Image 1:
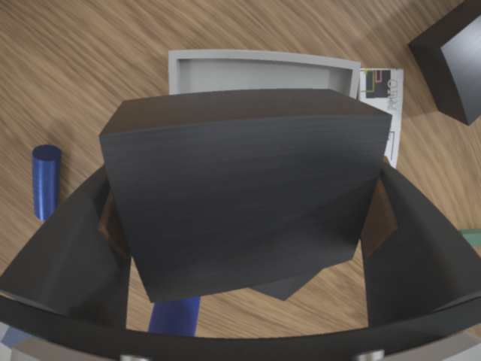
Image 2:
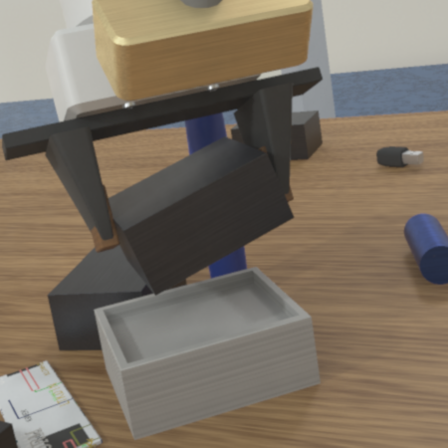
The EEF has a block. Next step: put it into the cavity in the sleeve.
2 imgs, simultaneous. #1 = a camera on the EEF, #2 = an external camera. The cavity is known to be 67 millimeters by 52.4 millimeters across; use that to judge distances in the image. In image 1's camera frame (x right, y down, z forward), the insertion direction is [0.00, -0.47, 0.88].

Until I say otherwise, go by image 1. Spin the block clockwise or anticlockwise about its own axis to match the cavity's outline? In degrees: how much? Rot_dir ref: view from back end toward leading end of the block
2° clockwise
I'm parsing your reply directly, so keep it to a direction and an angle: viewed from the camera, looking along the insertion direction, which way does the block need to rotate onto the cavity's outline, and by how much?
clockwise 2°
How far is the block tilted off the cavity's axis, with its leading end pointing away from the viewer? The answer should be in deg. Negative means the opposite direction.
-3
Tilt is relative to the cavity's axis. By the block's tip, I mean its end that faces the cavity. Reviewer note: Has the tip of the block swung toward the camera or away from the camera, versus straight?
The tip has swung 3° toward the camera.
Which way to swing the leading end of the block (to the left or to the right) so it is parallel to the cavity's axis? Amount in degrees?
15° right
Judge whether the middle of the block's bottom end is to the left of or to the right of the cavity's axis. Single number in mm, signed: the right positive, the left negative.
-10.6
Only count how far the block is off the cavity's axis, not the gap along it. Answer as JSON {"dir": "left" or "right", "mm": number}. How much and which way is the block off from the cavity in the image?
{"dir": "left", "mm": 10.6}
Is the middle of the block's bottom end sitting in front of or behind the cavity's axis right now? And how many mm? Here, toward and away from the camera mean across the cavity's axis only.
2.5 mm behind
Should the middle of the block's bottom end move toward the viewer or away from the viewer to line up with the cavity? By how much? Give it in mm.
2.5 mm toward
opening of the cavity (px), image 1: (263, 127)
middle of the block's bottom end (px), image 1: (235, 164)
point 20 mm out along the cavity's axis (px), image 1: (268, 145)
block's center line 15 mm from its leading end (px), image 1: (249, 189)
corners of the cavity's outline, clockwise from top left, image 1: (176, 58), (353, 69), (332, 187), (182, 183)
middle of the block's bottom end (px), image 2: (207, 240)
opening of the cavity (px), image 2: (196, 312)
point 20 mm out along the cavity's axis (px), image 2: (188, 265)
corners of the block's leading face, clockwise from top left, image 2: (127, 261), (250, 193), (294, 217), (155, 296)
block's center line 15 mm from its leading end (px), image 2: (192, 208)
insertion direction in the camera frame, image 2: [0.16, 0.96, 0.23]
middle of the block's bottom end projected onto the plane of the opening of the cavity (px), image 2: (217, 302)
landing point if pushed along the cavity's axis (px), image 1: (236, 135)
